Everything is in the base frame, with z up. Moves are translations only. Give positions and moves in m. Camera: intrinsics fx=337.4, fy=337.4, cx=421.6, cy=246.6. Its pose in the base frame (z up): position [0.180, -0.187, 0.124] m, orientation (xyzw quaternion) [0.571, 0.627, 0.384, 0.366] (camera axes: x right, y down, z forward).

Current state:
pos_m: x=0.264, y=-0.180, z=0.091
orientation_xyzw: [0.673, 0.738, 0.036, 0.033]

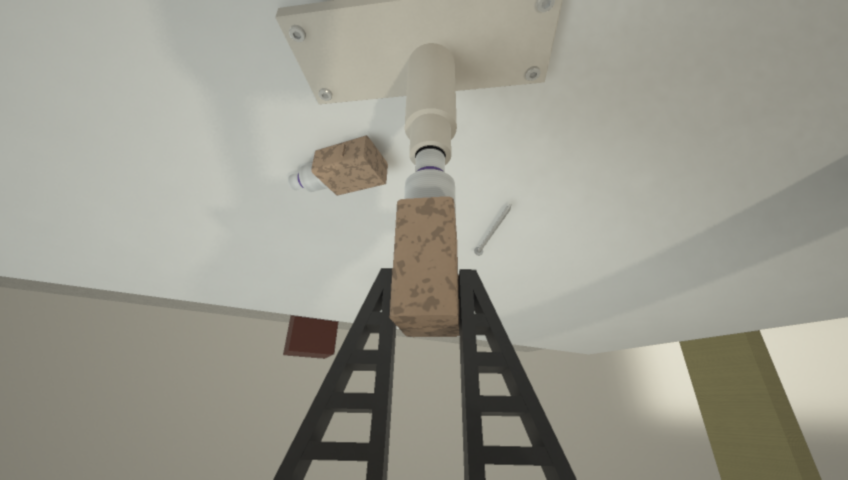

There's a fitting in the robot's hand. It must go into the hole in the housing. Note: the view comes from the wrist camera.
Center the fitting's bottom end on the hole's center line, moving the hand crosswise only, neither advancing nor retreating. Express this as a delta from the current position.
x=0.000, y=0.000, z=0.000
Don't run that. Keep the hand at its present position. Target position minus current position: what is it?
x=0.000, y=0.000, z=0.000
